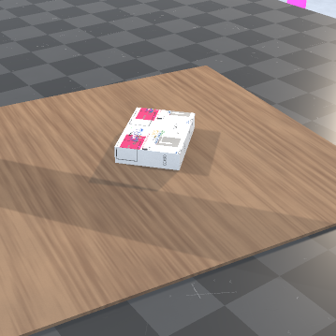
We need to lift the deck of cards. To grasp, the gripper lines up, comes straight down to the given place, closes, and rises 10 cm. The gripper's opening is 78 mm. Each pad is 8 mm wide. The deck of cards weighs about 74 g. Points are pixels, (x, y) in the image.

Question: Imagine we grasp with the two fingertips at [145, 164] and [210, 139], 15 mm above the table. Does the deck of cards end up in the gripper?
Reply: No
